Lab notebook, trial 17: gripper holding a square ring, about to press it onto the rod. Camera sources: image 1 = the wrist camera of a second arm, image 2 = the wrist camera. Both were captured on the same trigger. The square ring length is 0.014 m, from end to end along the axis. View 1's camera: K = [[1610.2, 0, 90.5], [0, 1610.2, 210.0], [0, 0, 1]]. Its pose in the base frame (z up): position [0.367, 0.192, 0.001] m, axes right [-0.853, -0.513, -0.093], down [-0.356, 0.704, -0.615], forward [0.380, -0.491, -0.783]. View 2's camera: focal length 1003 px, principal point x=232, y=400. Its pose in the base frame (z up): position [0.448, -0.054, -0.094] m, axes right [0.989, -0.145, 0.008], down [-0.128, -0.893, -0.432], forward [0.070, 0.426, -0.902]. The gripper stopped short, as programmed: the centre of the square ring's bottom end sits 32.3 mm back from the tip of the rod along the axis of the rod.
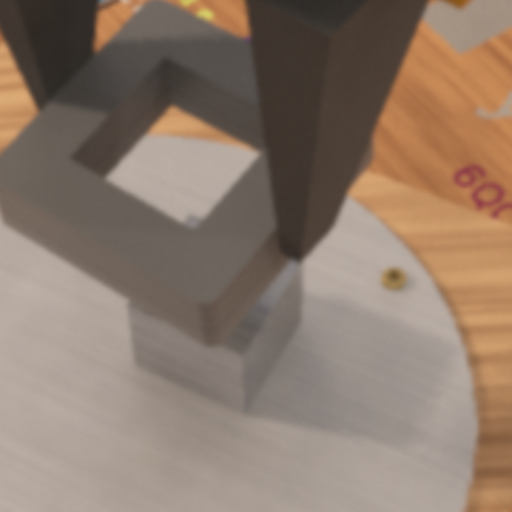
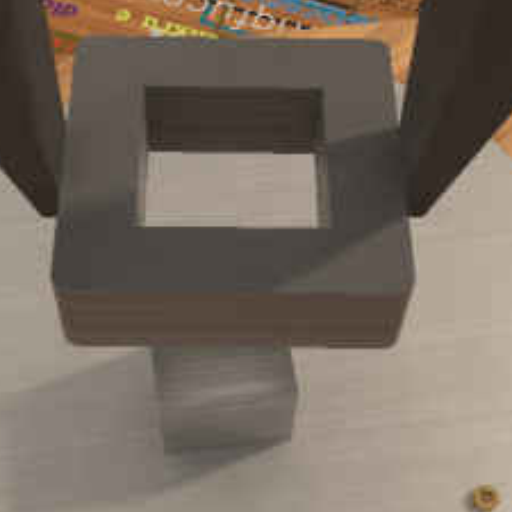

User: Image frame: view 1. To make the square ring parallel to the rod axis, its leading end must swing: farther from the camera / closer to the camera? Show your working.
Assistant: If it were straight, the square ring would be seen about 39° from end-on
It's seen about 36° from end-on
Its top leans 39 - 36 = 3° closer to the camera, so its leading end points farther from the camera
Answer: closer
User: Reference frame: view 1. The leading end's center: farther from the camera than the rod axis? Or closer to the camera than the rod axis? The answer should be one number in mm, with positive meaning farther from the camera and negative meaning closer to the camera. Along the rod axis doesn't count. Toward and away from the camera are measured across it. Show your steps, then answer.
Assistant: View 1: leading end at x=186, y=187, rod at x=215, y=282
View 2: leading end at x=231, y=217, rod at x=219, y=340
Let g be the gap along the axis, d the offset away from view 1's camera, and s the offset to the right in view 1
s ≈ -4.3 mm
In view 1 it looks 17.1 mm out along the axis: 0.58 g + 0.81 d + 0.01 s = 17.1
In view 2 it looks 19.3 mm out along the axis: 0.49 g - 0.68 d - 0.55 s = 19.3
Solving: g = 32.1 mm, d = -1.8 mm
Answer: -1.8
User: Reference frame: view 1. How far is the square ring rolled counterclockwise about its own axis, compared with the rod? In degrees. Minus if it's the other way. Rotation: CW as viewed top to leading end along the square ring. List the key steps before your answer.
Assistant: Across its leading end, its midline runs from x=81, y=129 to x=299, y=250
Matched to the rod, that would run from x=70, y=142 to x=310, y=235
So it's rolled about 8° clockwise
Answer: -8
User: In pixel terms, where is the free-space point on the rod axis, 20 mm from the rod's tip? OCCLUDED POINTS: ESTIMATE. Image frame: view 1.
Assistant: x=211, y=219
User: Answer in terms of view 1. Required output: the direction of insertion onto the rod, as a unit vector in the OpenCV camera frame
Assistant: [0.09, 0.61, 0.78]
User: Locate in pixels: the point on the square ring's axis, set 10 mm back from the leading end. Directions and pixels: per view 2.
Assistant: x=232, y=173
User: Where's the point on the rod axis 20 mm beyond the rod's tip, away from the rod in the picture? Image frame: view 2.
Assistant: x=218, y=281
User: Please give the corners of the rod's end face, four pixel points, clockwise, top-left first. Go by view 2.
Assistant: x=143, y=290, x=275, y=274, x=298, y=392, x=158, y=410
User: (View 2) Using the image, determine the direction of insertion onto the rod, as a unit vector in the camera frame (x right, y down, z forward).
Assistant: [-0.01, 0.43, 0.90]
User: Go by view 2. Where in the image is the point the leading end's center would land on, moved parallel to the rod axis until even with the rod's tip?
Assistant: x=230, y=320
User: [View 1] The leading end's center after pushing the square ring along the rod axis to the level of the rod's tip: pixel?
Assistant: x=193, y=291
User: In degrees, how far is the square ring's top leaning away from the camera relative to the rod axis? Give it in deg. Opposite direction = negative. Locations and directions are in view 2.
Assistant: 4
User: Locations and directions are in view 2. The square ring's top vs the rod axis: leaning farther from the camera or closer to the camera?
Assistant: farther
